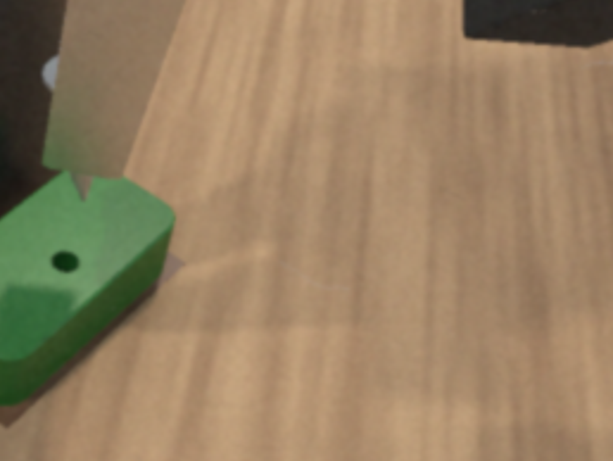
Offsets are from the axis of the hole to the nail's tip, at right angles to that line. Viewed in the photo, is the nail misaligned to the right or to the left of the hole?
Right

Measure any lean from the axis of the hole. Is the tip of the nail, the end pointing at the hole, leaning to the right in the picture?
Yes

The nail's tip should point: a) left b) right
a

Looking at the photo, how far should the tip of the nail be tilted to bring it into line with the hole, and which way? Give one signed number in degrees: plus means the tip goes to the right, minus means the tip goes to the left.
-8.9°
